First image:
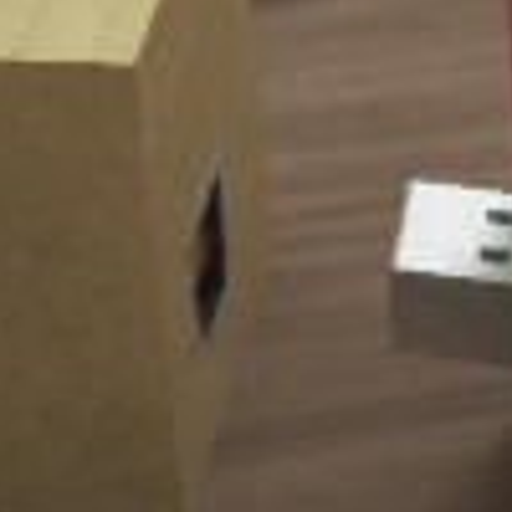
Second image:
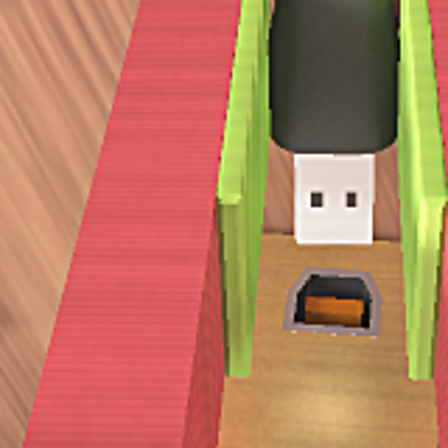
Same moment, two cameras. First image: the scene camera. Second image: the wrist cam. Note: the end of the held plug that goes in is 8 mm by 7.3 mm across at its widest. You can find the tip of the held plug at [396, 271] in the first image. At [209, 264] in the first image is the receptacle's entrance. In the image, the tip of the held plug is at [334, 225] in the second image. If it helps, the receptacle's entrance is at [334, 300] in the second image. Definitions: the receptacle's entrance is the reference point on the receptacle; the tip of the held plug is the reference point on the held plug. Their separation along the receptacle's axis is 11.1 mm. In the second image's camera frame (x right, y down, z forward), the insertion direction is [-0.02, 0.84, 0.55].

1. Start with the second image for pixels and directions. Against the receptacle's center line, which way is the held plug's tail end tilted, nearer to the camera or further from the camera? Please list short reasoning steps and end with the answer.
If it were straight, the held plug would be seen about 48° from end-on
It's seen about 56° from end-on
Its tail end leans 56 - 48 = 8° further from the camera, so its tip points nearer to the camera
Answer: Further

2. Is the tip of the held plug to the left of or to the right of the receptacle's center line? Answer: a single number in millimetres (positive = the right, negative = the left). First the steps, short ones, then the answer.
Tip at [334, 225], receptacle at [334, 300]
Gap along the axis ≈ 11.1 mm
Pushed straight in, it lands at [333, 300]
Its miss has a component of 0.7 px to the left
Scale that way ≈ 8.91 px/mm
Offset = 0.7 / 8.91 = 0.1 mm
Answer: -0.1

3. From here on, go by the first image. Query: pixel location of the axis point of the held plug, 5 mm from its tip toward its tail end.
[481, 283]

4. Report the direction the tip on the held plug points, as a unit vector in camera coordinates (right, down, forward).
[-0.98, -0.12, 0.15]

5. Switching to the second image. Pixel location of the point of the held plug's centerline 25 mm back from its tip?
[333, 14]

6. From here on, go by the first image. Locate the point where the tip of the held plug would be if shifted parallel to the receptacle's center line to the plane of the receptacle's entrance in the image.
[209, 264]

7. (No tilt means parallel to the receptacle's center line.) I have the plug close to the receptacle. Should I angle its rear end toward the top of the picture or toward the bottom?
Top
